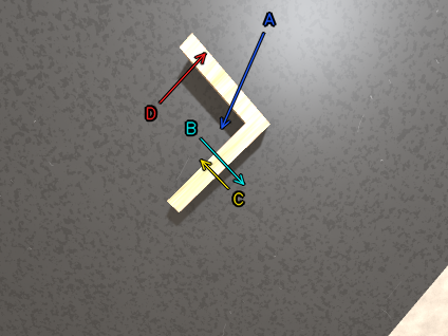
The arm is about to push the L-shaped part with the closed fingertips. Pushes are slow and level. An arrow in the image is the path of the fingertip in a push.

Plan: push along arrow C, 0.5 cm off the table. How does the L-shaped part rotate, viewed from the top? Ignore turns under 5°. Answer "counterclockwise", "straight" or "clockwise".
clockwise
